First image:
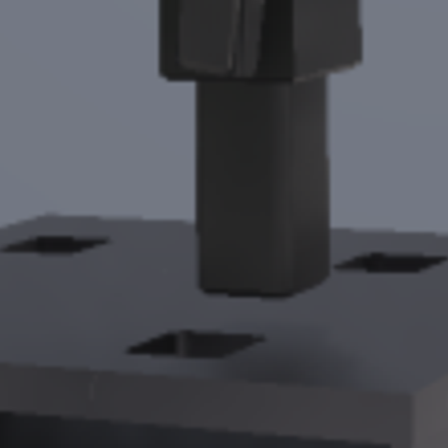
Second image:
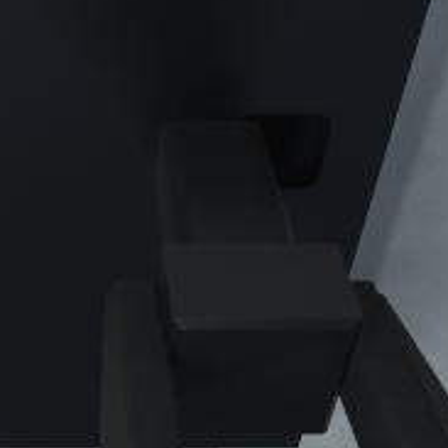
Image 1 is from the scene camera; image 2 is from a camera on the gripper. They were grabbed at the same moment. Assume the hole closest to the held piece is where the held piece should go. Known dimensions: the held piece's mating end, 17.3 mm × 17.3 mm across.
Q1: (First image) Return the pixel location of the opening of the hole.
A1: (195, 344)

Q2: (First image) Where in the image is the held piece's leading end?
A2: (264, 288)

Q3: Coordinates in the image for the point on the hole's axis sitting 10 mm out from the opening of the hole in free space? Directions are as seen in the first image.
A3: (195, 278)

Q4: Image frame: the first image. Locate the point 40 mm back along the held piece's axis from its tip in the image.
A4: (261, 34)

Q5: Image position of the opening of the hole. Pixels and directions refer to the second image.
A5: (278, 152)

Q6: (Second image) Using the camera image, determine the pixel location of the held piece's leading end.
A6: (205, 154)

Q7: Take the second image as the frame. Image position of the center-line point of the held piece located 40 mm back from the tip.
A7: (244, 332)

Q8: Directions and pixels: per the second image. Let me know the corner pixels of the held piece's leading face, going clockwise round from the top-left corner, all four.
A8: (166, 120), (253, 120), (242, 187), (160, 186)

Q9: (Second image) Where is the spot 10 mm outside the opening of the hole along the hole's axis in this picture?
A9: (289, 188)

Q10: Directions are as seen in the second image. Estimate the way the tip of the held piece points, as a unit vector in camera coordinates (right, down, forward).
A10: [-0.02, -0.61, 0.79]

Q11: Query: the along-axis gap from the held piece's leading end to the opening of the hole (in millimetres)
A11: 6 mm

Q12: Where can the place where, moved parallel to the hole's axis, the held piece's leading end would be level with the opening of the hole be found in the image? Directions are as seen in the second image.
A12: (201, 134)

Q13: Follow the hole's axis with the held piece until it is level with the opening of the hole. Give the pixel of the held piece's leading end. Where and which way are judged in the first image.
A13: (264, 327)

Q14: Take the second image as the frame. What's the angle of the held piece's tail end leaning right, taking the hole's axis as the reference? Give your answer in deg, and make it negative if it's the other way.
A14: 0

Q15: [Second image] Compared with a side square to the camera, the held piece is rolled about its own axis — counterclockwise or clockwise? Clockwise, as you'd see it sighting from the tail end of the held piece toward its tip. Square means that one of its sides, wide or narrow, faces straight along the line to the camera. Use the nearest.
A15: clockwise

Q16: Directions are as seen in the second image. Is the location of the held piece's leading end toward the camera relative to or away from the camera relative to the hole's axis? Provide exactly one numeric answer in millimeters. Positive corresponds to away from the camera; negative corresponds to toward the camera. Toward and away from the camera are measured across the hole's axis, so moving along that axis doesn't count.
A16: -9
